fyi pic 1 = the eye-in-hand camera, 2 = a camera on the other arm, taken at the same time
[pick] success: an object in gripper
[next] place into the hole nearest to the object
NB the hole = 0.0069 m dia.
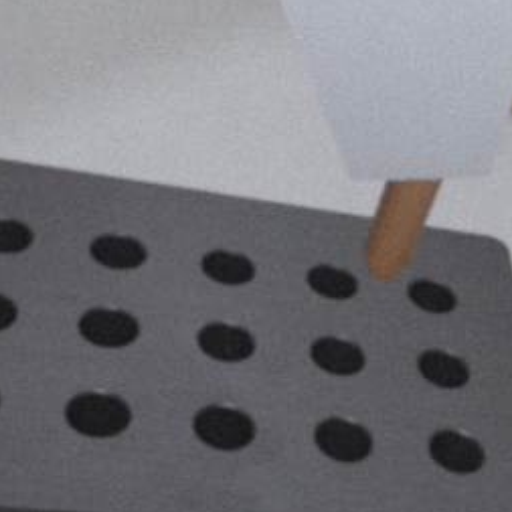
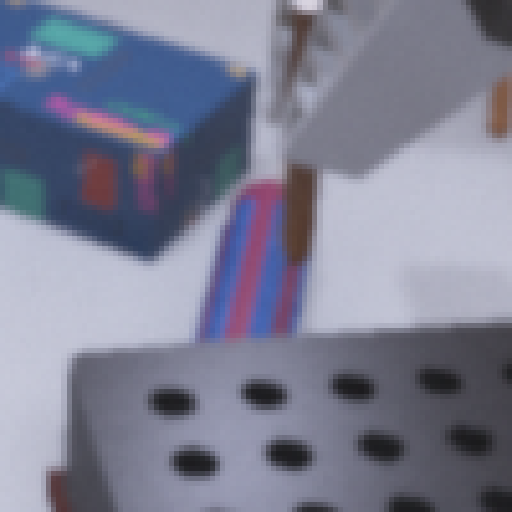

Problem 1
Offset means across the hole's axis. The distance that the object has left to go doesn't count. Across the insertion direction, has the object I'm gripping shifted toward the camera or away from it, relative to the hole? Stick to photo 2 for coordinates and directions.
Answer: It has shifted toward the camera.
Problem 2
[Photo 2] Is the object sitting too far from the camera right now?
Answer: No
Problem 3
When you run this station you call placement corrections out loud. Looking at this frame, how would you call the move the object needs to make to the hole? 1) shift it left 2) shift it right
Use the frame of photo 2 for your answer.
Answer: 1
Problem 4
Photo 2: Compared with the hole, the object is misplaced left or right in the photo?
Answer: Right
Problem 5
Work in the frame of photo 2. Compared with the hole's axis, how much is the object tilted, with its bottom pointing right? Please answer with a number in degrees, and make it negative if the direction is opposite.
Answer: 3
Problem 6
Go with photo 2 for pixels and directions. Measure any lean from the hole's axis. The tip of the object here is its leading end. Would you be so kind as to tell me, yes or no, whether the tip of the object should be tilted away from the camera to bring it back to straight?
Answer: Yes
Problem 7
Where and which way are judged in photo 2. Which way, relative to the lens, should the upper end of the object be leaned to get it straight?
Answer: Toward the lens
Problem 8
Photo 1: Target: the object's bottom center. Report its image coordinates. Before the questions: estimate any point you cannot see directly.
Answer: (379, 271)
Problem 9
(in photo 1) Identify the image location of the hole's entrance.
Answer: (343, 439)
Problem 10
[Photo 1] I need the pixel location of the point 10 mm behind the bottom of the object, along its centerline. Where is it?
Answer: (405, 202)
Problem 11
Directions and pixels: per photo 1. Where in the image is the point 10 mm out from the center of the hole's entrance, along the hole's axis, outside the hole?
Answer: (363, 381)
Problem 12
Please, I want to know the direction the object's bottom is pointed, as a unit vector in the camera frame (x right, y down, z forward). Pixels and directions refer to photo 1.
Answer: [-0.30, 0.62, 0.72]
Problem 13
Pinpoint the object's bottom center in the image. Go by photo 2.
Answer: (295, 262)
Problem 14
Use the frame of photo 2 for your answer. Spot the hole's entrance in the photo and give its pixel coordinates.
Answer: (263, 394)
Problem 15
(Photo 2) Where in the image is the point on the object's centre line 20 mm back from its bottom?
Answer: (304, 137)
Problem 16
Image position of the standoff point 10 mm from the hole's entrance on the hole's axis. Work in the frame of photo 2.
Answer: (270, 341)
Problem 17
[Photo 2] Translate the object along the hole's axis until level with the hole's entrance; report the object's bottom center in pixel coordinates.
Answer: (278, 400)
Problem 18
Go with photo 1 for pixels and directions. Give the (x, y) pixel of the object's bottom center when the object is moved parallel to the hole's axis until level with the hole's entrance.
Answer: (328, 427)
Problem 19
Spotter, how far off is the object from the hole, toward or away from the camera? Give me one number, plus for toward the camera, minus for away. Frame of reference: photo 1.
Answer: -1.0 mm
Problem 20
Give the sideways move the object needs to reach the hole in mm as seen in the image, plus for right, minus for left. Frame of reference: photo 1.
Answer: +2.2 mm
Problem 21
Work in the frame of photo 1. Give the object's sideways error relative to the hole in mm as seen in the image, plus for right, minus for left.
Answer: -2.2 mm
